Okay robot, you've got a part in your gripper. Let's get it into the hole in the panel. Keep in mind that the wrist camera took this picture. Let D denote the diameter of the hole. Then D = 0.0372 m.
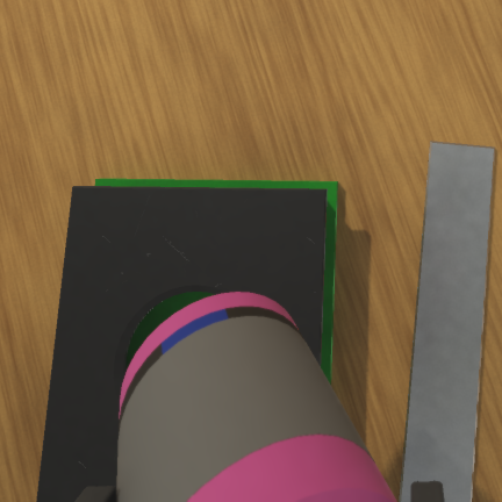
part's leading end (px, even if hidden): (216, 368)
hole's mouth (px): (190, 364)
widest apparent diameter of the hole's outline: 149 px
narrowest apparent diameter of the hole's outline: 135 px
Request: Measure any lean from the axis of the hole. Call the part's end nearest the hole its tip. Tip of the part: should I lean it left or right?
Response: Right.
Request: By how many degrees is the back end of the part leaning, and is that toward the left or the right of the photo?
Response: 29°, toward the right.
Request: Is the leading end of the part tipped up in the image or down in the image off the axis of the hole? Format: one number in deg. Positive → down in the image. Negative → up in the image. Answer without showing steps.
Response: -12
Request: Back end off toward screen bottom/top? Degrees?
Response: Toward screen bottom, 12°
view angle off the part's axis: 35°
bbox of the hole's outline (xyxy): [121, 293, 258, 439]
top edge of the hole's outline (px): (194, 292)
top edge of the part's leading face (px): (223, 297)
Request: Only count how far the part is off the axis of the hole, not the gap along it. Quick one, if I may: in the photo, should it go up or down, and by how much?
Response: Down, 12 mm
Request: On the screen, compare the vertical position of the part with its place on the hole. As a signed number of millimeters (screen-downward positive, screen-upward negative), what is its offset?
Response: -12 mm
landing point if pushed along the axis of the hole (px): (258, 318)
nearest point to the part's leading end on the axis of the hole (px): (126, 430)
